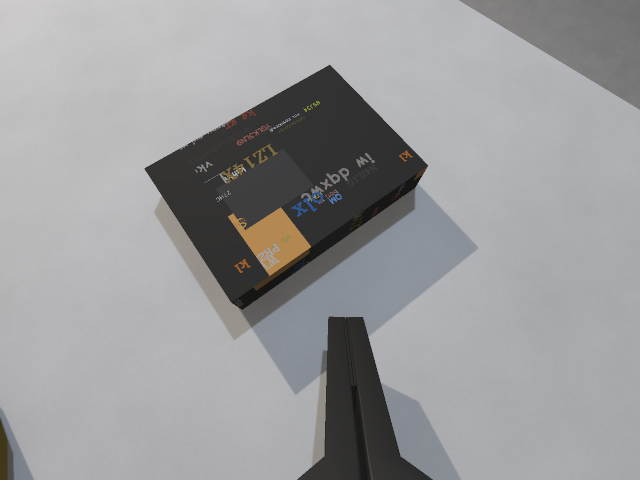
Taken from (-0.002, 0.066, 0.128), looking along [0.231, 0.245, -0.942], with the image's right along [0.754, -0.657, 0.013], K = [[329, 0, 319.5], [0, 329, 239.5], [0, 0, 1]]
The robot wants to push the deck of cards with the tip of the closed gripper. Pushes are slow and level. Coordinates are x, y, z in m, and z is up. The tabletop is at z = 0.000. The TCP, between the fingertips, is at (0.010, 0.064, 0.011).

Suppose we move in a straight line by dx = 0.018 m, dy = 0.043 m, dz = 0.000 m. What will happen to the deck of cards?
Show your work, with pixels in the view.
The push goes from (344, 337) to (303, 219).
In the view, it goes mostly up.
The center of mass is at (289, 178).
The push's line passes through the center of mass.
Pushing up, through the center of mass, slides it with almost no turn.
Answer: It slides along with almost no turn.
